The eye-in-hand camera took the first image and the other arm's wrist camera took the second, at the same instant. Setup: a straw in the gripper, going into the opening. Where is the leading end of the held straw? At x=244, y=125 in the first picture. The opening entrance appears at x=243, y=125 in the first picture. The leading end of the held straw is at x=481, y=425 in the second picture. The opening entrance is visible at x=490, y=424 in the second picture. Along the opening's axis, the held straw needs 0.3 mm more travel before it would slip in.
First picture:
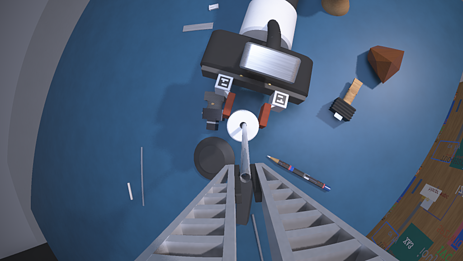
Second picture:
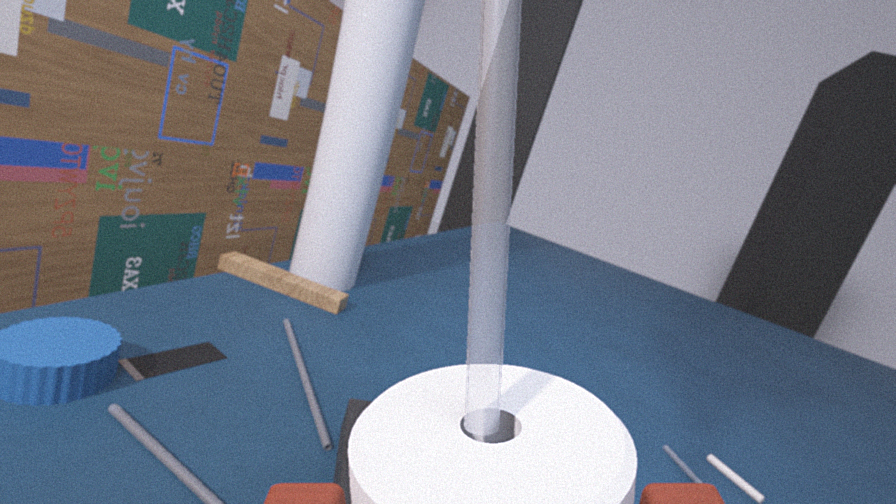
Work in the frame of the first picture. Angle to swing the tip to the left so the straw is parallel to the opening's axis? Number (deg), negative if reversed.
3

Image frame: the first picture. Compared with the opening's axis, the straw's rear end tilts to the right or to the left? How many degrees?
left, 3°

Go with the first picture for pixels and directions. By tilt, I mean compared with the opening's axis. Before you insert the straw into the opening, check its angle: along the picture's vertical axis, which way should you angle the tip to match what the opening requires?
Down

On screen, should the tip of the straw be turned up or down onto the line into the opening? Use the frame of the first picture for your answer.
down

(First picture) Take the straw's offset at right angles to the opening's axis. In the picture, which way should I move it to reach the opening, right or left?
left

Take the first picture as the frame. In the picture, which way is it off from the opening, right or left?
right
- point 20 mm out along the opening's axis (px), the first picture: x=244, y=127
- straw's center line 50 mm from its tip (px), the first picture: x=244, y=133
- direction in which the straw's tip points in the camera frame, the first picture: [0.06, -0.17, 0.98]
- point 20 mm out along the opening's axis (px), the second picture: x=492, y=268
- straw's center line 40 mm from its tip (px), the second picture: x=497, y=87
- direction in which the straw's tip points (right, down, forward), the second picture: [-0.04, 0.99, 0.14]
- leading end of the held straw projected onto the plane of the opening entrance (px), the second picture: x=481, y=427
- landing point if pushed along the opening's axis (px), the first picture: x=244, y=125
